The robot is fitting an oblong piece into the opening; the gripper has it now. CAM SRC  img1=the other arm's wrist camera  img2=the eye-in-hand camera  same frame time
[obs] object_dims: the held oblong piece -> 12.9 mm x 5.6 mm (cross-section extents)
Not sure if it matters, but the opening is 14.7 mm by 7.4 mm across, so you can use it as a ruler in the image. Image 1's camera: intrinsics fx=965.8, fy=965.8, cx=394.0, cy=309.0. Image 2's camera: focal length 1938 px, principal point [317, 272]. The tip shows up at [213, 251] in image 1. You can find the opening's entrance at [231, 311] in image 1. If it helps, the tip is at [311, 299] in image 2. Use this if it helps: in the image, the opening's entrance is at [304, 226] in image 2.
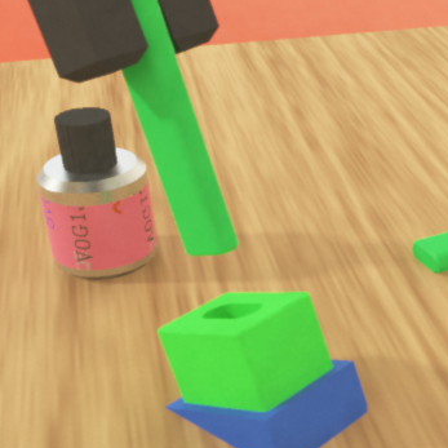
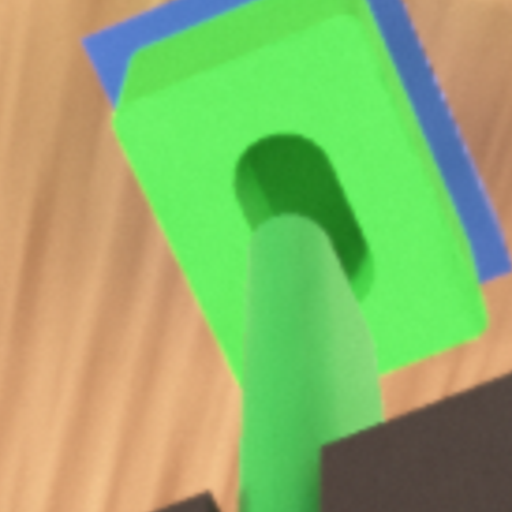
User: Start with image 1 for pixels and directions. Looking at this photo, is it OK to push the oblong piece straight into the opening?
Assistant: Yes. It's lined up and straight, so guide it straight in.

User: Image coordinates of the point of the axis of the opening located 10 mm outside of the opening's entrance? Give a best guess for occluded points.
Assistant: [214, 262]

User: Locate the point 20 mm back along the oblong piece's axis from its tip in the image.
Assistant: [177, 149]

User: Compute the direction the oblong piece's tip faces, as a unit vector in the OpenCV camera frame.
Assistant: [0.27, 0.92, 0.30]

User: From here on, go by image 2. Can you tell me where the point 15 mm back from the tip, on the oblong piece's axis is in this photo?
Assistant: [316, 394]

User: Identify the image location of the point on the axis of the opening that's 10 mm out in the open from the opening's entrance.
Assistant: [306, 277]

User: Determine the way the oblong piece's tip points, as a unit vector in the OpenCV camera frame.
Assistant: [-0.02, -0.36, 0.93]

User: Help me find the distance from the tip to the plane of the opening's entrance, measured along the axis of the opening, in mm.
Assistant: 12.2

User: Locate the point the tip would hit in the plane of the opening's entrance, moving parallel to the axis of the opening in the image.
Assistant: [309, 235]

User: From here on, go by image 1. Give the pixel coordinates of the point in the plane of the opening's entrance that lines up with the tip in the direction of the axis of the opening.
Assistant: [234, 310]
